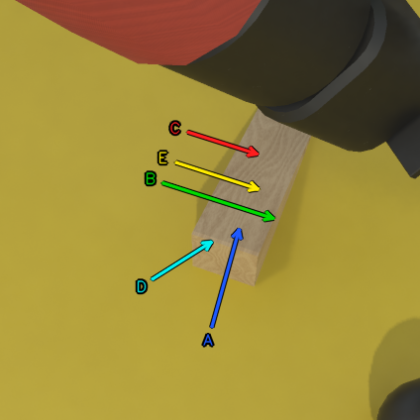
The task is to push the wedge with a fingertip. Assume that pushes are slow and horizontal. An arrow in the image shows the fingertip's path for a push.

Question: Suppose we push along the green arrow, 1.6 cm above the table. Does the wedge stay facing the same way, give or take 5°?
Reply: No
